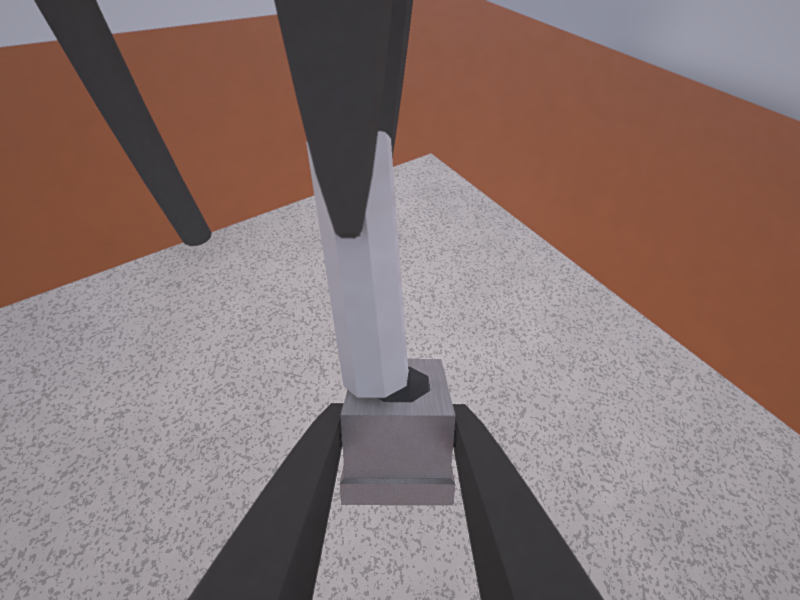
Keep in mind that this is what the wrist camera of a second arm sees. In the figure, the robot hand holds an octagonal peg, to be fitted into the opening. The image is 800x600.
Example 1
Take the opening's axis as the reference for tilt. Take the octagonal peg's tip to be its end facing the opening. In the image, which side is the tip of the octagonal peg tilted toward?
Right
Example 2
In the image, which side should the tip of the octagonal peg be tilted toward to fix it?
Left
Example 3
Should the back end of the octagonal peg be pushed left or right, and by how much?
Right, 5°
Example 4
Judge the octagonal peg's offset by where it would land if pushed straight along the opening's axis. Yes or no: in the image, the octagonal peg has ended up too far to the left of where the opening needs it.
Yes
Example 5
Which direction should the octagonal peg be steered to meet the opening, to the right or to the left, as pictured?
It should be steered to the right.
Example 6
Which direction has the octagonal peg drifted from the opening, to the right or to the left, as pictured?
It has drifted to the left.
